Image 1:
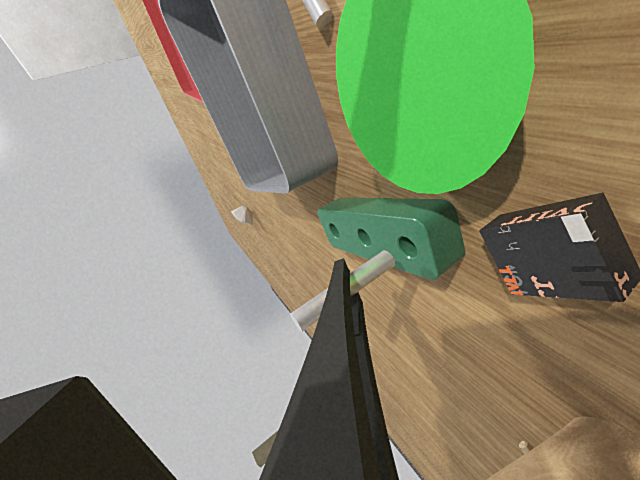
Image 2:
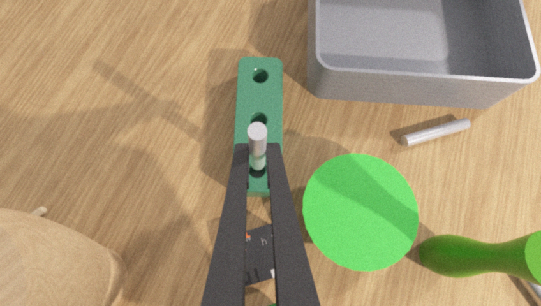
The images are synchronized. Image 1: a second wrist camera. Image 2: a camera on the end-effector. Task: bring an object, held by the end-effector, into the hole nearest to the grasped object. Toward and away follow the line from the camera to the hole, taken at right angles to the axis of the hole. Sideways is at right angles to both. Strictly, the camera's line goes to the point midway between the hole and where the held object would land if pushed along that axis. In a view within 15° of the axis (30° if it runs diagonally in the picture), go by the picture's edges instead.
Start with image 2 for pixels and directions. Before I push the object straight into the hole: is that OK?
Yes. It's lined up and straight, so push it straight in.
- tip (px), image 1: (388, 258)
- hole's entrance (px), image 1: (406, 247)
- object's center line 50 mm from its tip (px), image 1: (296, 322)
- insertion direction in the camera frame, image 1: [0.81, -0.48, 0.35]
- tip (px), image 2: (257, 163)
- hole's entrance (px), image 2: (256, 169)
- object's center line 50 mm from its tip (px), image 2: (257, 131)
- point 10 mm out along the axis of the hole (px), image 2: (256, 164)
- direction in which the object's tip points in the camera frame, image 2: [-0.04, 0.30, 0.95]
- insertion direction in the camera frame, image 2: [-0.04, 0.30, 0.95]
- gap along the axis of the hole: 11.4 mm
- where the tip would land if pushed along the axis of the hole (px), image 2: (257, 168)
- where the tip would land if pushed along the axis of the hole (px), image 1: (405, 246)

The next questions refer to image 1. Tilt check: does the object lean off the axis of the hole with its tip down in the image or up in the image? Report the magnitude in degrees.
0 degrees
